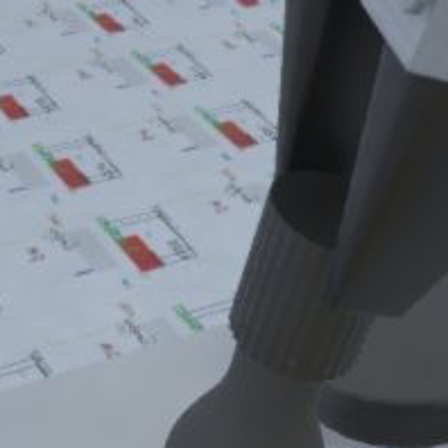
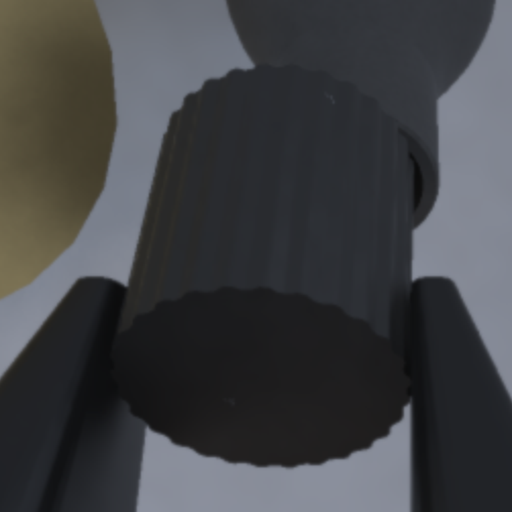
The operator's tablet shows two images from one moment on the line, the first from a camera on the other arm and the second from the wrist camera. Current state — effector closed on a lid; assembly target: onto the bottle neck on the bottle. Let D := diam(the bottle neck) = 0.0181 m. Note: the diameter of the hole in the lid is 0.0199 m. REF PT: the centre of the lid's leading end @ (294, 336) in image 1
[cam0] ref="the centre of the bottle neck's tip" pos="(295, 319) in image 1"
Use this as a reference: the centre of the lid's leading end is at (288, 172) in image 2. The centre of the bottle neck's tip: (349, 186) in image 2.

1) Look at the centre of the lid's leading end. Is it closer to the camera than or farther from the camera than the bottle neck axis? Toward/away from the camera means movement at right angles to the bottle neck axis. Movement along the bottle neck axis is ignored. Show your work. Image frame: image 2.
Image 2: leading end at (288, 172), bottle neck at (349, 186)
Image 1: leading end at (294, 336), bottle neck at (295, 319)
Let g be the gap along the axis, d the offset away from image 2's camera, and s the offset to the right in image 2
s ≈ -6.1 mm
In image 2 it looks -0.9 mm out along the axis: 0.64 g + 0.76 d + 0.04 s = -0.9
In image 1 it looks 0.7 mm across the axis (right is positive): 0.93 d - 0.36 s = 0.7
Solving: g = 0.9 mm, d = -1.6 mm
Final answer: Closer
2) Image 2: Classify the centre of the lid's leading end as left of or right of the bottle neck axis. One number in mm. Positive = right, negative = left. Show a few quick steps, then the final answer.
Leading end at (288, 172), bottle neck at (349, 186)
Gap along the axis ≈ 0.8 mm
Pushed straight on, it lands at (289, 166)
Its miss has a component of 61.5 px left
Scale that way ≈ 10.1 px/mm
Offset = 61.5 / 10.1 = 6.1 mm
Final answer: -6.1
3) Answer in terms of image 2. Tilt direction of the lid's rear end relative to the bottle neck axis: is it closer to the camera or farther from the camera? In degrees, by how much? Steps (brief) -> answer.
If it were straight, the lid would be seen about 40° from end-on
It's seen about 41° from end-on
Its rear end leans 41 - 40 = 1° farther from the camera, so its leading end points closer to the camera
Final answer: 1° farther
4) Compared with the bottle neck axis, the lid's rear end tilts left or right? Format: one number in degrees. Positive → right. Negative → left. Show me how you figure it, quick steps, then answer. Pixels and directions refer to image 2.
Leading end at (288, 172)
20 mm back along its center line: (269, 326)
If it were straight, that would be at (271, 323)
The difference has a component of 1.5 px left
At about 11.72 px/mm, that's 1.5 / 11.72 = 0.1 mm
Its rear end leans asin(0.1 / 20) = 0° that way
Final answer: 0
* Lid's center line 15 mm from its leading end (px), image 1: (318, 269)
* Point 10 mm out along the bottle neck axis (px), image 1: (309, 276)
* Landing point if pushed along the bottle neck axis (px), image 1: (292, 339)
